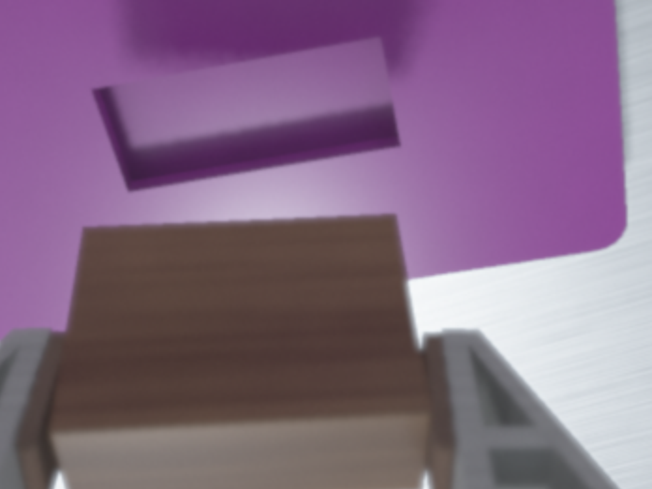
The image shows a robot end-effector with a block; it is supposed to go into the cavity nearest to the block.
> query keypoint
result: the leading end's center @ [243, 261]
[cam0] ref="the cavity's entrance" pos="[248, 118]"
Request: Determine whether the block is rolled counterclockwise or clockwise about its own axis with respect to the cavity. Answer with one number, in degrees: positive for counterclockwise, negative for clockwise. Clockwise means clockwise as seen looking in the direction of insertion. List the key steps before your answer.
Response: Across its leading end, its midline runs from [91, 268] to [393, 254]
Matched to the cavity, that would run from [98, 288] to [391, 232]
So it's rolled about 11° clockwise
Answer: -11

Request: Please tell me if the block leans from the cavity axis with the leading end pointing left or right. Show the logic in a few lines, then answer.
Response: Leading end at [243, 261]
20 mm back along its center line: [245, 396]
If it were straight, that would be at [229, 380]
The difference has a component of 17.3 px right
At about 9.8 px/mm, that's 17.3 / 9.8 = 1.8 mm
Its back end leans asin(1.8 / 20) = 5° that way, so its leading end points left
Answer: Left

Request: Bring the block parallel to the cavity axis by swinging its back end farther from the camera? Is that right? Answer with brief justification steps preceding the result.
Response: Leading end at [243, 261]
20 mm back along its center line: [245, 396]
If it were straight, that would be at [229, 380]
The difference has a component of 16.1 px farther from the camera
At about 7.19 px/mm, that's 16.1 / 7.19 = 2.2 mm
Its back end leans asin(2.2 / 20) = 6° that way, so its leading end points closer to the camera
Answer: No

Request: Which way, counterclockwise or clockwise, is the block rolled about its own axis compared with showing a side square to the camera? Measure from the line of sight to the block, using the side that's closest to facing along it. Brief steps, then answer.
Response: Across its leading end, its midline runs from [91, 268] to [393, 254]
Square to the camera, that would run from [90, 263] to [393, 258]
So it's rolled about 2° counterclockwise
Answer: Counterclockwise

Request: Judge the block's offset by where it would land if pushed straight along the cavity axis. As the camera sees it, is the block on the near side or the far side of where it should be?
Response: the far side

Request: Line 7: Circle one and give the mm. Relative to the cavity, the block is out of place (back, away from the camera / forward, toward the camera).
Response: Back, away from the camera, 6.1 mm
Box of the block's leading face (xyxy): [83, 211, 396, 308]
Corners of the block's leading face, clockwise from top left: [83, 225], [396, 211], [390, 294], [99, 308]
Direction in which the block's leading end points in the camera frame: [-0.07, -0.63, 0.77]
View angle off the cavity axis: 30 degrees
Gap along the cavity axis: 23.2 mm
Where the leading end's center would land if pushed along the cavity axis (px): [255, 158]
